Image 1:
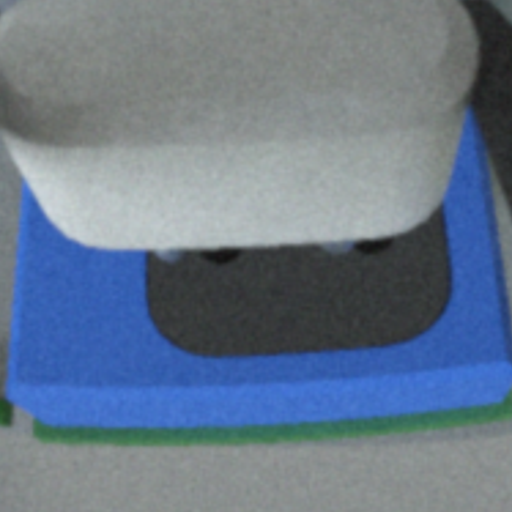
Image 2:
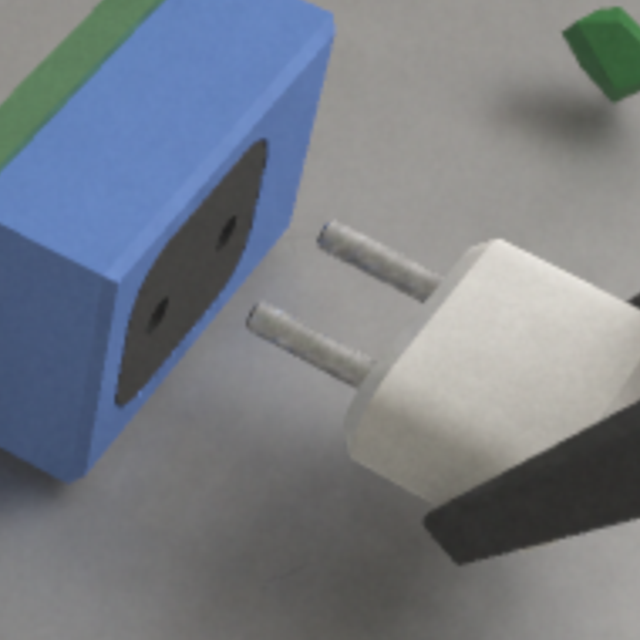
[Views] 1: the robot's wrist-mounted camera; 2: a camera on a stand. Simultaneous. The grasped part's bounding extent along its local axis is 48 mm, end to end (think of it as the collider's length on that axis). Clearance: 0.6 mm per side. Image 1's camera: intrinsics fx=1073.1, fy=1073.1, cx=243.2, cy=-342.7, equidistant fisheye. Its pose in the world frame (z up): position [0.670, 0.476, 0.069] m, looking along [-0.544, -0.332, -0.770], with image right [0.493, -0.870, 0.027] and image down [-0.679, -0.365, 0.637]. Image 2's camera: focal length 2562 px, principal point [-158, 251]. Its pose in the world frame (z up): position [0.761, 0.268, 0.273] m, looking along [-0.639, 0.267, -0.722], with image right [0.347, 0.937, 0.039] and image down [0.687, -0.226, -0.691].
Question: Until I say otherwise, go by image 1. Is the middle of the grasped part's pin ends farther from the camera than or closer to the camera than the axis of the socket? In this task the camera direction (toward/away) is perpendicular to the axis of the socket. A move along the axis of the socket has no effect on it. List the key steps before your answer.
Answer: Image 1: tip at [254, 242], socket at [296, 240]
Image 2: tip at [288, 272], socket at [192, 274]
Let g be the gap along the axis, d the offset away from image 1's camera, and s the offset to the right in image 1
s ≈ -4.9 mm
In image 1 it looks 0.5 mm out along the axis: 0.33 g + 0.94 d + 0.05 s = 0.5
In image 2 it looks 11.3 mm out along the axis: 0.97 g + 0.21 d - 0.14 s = 11.3
Solving: g = 11.7 mm, d = -3.3 mm
Answer: Closer

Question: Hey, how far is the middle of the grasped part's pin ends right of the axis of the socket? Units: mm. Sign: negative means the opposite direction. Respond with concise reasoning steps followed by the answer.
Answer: Tip at [254, 242], socket at [296, 240]
Gap along the axis ≈ 11.7 mm
Pushed straight in, it lands at [262, 271]
Its miss has a component of 39.1 px left
Scale that way ≈ 8.03 px/mm
Offset = 39.1 / 8.03 = 4.9 mm
Answer: -4.9

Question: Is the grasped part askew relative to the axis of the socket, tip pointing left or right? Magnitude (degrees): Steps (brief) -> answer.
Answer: Tip at [254, 242]
30 mm back along its center line: [236, 136]
If it were straight, that would be at [226, 139]
The difference has a component of 10.4 px right
At about 10.92 px/mm, that's 10.4 / 10.92 = 1.0 mm
Its rear end leans asin(1.0 / 30) = 2° that way, so its tip points left
Answer: Left, 2°

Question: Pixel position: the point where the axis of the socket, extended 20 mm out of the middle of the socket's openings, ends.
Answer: [286, 183]

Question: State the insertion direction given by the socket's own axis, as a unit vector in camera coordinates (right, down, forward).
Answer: [0.09, 0.77, 0.64]

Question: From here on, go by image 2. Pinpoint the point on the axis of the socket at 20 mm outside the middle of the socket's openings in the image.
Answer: [324, 340]

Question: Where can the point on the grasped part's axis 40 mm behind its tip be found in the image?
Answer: [561, 417]

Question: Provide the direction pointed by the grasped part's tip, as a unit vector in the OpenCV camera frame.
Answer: [-0.80, -0.46, 0.38]

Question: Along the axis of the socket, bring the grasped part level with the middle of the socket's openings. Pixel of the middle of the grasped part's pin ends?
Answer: [212, 235]
